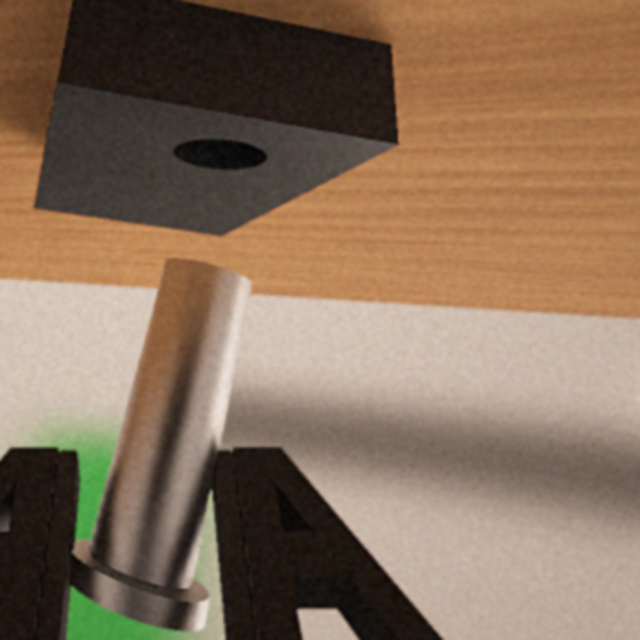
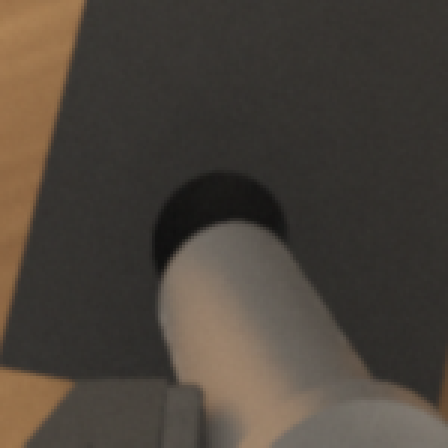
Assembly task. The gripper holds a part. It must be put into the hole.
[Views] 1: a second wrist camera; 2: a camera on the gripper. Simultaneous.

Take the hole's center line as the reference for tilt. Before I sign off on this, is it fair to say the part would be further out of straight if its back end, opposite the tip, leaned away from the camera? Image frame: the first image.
No

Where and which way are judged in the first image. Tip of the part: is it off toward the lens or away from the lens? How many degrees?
Away from the lens, 3°

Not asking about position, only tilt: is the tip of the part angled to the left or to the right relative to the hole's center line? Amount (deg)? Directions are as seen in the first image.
right, 10°

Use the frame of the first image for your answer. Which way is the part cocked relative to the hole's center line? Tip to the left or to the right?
right

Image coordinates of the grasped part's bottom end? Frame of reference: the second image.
[229, 295]

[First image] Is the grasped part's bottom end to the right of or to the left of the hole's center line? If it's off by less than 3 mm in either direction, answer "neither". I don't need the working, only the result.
neither

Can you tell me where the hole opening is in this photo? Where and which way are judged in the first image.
[219, 155]

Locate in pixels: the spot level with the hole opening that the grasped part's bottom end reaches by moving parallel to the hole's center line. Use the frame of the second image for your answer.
[227, 234]

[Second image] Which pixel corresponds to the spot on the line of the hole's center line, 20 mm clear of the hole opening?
[222, 339]

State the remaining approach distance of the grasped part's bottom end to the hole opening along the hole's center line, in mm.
13.9 mm

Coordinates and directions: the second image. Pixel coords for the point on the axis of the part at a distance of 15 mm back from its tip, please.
[278, 398]

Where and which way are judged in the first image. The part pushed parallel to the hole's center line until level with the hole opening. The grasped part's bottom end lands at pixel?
[214, 156]

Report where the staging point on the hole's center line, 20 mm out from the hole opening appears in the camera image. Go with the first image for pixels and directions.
[210, 331]

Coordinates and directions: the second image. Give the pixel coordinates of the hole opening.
[220, 242]

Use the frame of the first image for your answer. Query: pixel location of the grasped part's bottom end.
[208, 273]

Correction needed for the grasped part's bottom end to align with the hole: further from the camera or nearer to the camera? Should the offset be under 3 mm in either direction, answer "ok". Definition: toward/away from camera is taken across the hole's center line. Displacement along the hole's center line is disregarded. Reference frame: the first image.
ok
